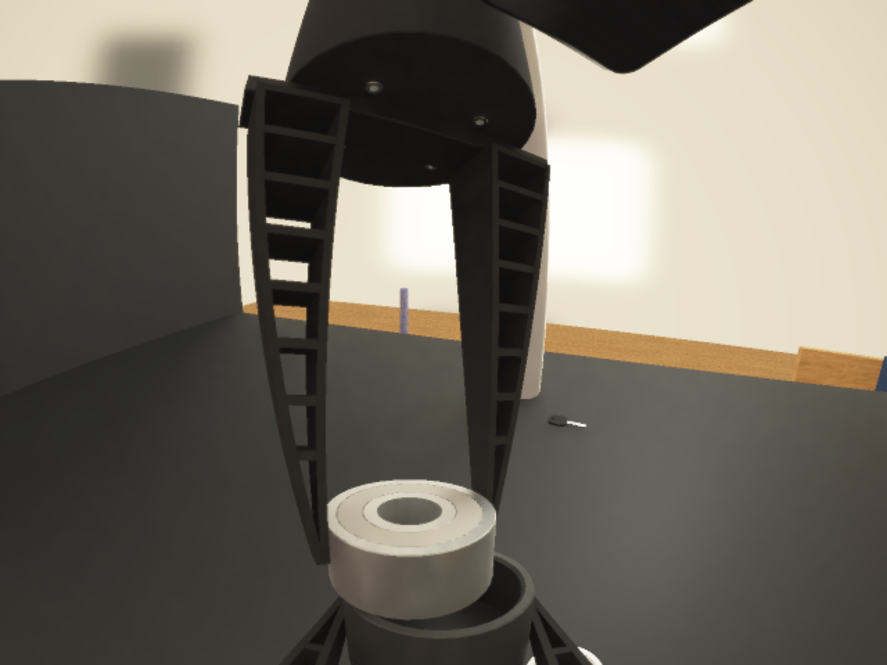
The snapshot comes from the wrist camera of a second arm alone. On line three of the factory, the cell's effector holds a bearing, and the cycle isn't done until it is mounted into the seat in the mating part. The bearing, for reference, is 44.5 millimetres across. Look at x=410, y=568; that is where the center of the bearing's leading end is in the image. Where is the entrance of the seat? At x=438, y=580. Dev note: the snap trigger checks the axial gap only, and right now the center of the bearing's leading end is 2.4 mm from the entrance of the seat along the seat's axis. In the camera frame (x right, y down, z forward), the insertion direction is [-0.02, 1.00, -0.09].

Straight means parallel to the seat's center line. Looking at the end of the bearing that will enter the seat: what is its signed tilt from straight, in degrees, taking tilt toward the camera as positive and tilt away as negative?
-6°
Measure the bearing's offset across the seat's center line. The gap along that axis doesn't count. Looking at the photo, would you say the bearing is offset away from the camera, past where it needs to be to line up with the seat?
Yes
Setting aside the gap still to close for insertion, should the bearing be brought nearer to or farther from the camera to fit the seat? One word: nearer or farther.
nearer
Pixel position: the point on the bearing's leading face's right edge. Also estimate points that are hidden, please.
x=491, y=566
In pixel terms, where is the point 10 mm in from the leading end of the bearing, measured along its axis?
x=410, y=538
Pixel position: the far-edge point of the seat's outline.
x=436, y=547
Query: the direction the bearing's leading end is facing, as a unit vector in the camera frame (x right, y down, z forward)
[-0.01, 1.00, 0.01]
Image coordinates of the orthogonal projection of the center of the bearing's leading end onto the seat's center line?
x=438, y=573
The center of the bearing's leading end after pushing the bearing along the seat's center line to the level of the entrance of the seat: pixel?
x=410, y=575
